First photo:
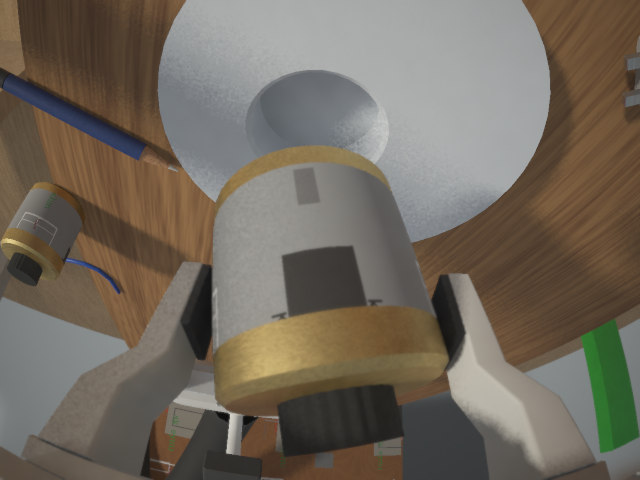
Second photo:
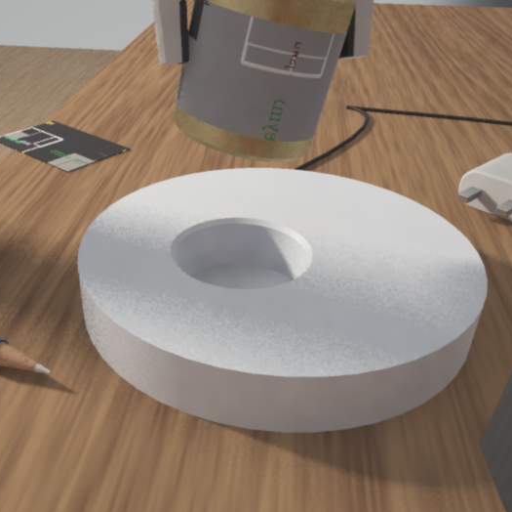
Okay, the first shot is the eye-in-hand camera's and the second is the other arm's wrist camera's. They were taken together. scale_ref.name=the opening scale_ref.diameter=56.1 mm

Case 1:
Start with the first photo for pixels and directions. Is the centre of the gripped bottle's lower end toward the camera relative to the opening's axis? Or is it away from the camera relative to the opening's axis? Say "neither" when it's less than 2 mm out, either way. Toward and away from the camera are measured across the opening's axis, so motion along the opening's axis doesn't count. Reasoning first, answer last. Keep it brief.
The first photo: leading end at [303, 210], opening at [316, 134]
The second photo: leading end at [240, 135], opening at [241, 249]
Let g be the gap along the axis, d the offset away from the first photo's camera, and s the offset to the right in the first photo
s ≈ -1.6 mm
In the first photo it looks 23.6 mm out along the axis: 0.6 g + 0.8 d + 0.01 s = 23.6
In the second photo it looks 44.1 mm out along the axis: 0.87 g - 0.49 d + 0.09 s = 44.1
Solving: g = 47.4 mm, d = -6.1 mm
So: toward

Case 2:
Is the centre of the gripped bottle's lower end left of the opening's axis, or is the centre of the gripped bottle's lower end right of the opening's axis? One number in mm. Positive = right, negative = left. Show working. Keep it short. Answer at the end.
Leading end at [303, 210], opening at [316, 134]
Gap along the axis ≈ 47.5 mm
Pushed straight in, it lands at [314, 121]
Its miss has a component of 3.8 px left
Scale that way ≈ 2.44 px/mm
Offset = 3.8 / 2.44 = 1.6 mm
So: -1.6

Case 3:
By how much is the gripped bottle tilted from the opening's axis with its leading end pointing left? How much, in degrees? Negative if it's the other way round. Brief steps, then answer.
Leading end at [303, 210]
50 mm back along its center line: [330, 372]
If it were straight, that would be at [287, 373]
The difference has a component of 43.4 px right
At about 4.24 px/mm, that's 43.4 / 4.24 = 10.2 mm
Its rear end leans asin(10.2 / 50) = 12° that way, so its leading end points left
So: 12

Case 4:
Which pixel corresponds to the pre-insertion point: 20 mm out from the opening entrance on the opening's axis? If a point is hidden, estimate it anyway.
[313, 165]

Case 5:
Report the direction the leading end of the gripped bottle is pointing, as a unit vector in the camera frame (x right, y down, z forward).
[-0.16, -0.80, 0.58]

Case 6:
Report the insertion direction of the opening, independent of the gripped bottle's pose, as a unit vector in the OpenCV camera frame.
[0.05, -0.80, 0.59]

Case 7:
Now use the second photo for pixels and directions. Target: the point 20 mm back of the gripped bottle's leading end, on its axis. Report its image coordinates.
[253, 83]

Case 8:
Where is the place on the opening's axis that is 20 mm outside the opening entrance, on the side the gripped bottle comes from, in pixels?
[243, 207]

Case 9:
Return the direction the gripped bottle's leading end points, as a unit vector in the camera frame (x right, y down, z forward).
[-0.21, 0.83, 0.52]

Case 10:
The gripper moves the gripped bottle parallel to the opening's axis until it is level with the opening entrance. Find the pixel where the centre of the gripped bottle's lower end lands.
[235, 243]

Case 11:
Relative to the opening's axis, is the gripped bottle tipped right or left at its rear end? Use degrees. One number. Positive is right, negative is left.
11

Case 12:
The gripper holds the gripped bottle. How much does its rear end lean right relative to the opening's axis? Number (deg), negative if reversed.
11
